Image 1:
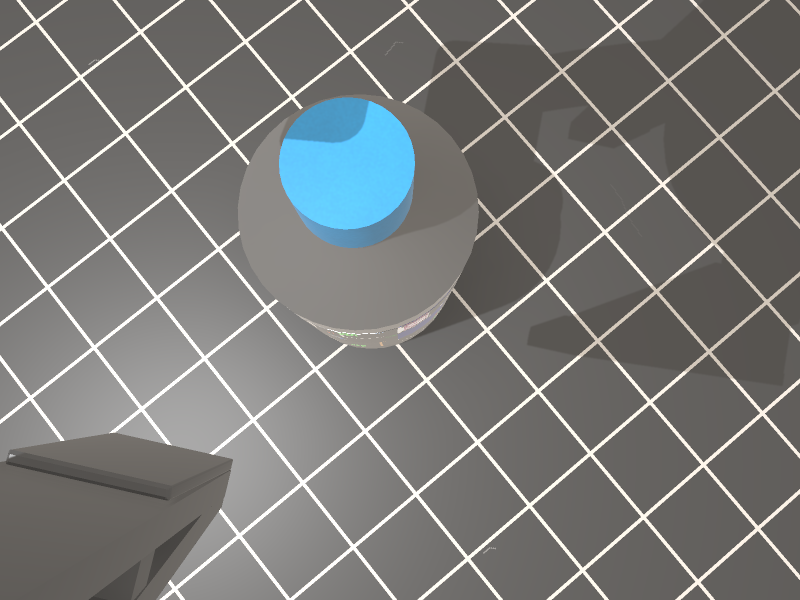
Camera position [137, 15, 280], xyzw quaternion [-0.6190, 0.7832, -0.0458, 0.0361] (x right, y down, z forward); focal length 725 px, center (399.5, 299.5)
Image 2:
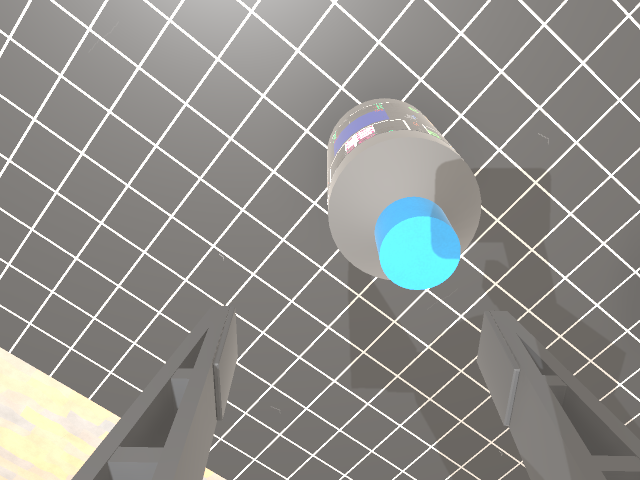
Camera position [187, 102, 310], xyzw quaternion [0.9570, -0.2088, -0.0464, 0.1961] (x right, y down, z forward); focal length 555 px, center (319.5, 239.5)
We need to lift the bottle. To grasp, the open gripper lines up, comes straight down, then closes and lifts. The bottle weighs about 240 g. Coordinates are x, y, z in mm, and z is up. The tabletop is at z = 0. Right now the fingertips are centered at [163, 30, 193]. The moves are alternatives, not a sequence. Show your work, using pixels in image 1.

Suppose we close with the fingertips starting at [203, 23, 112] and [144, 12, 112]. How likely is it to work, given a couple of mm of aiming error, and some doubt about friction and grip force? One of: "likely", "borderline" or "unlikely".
Open fingertips: [304, 121] and [407, 348]
Their height above the table: 112 mm
Way in: clear.
The fingers overlap it by 24 mm from their tips.
Width at the pads: 30 mm
Once gripped, the pads press on it about 25° from head-on.
Weight: about 240 g
Center of mass: [365, 239], 3 mm horizontally from the middle of where it's gripped
The pads can hold that.
Answer: likely

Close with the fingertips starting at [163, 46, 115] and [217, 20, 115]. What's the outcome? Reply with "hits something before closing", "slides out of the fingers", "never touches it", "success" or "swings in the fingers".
Open fingertips: [243, 303] and [303, 59]
Their height above the table: 115 mm
Way in: clear.
The fingers overlap it by 20 mm from their tips.
They meet a corner or a slope.
That's too steep for friction to hold.
Answer: slides out of the fingers
